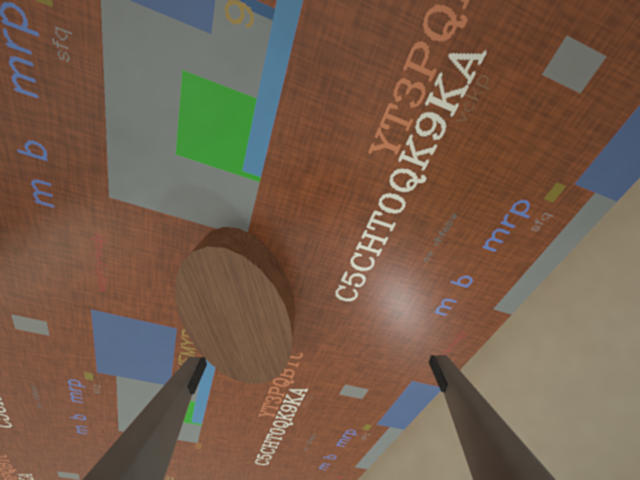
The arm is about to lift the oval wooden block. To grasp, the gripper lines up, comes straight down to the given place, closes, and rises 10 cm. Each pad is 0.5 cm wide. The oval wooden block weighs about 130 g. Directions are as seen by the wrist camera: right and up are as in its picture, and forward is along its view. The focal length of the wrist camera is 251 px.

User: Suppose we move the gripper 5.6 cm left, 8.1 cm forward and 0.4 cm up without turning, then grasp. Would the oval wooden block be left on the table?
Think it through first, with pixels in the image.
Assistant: Open fingertips: (181, 304) and (312, 303)
Their height above the table: 0.6 cm
Way in: clear.
The fingers overlap it by 2.2 cm from their tips.
Width at the pads: 7.4 cm
Once gripped, the pads press on it head-on.
Weight: about 130 g
Center of mass: (242, 312), 0.1 cm horizontally from the middle of where it's gripped
The pads can hold that.
Answer: No.

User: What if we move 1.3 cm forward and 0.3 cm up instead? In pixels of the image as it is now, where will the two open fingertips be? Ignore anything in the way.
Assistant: (218, 341) and (418, 339)

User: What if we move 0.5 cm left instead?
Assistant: (196, 360) and (418, 358)
